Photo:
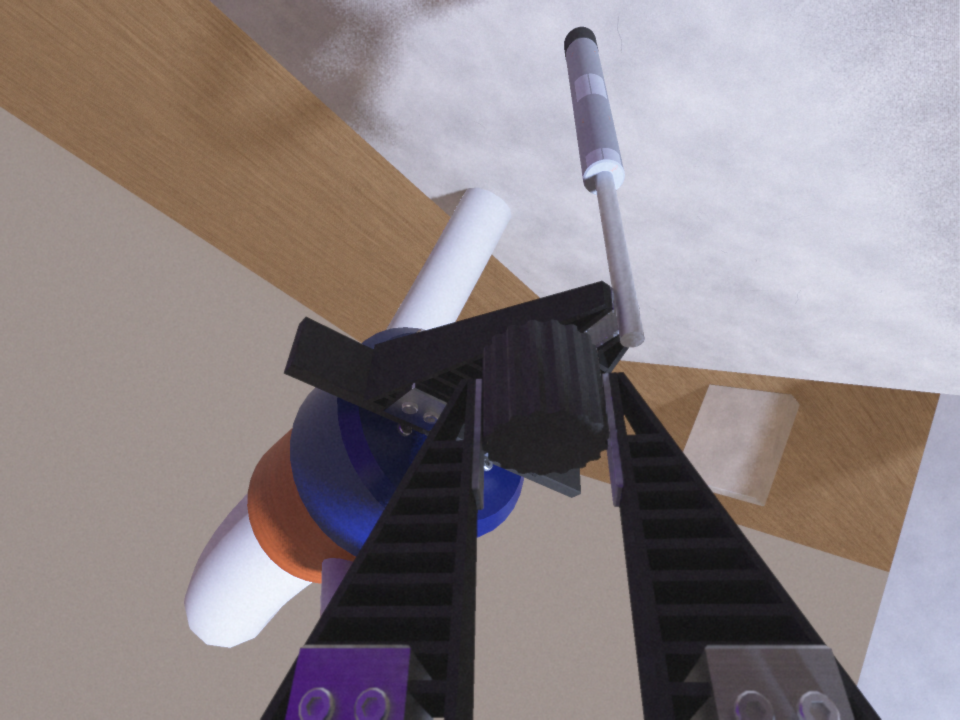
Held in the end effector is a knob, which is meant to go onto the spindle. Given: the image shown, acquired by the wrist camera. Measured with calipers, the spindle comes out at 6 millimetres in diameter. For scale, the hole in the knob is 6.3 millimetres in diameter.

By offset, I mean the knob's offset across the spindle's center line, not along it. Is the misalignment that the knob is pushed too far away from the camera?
No
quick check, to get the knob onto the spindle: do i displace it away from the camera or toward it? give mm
away from the camera, 14.2 mm
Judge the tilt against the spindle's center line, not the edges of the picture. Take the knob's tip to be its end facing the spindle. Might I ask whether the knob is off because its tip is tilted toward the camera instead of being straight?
Yes
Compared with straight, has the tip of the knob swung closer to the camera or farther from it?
closer
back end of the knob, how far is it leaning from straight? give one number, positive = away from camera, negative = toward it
+2°
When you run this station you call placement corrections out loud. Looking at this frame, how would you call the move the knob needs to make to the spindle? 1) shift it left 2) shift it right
2
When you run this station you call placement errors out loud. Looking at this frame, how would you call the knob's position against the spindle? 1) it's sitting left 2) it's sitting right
1
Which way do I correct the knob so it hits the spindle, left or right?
right
